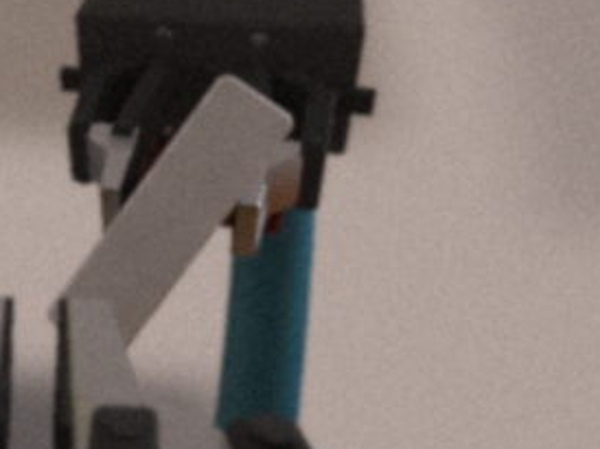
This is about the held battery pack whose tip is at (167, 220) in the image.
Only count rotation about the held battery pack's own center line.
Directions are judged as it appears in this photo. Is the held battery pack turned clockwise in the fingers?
Yes
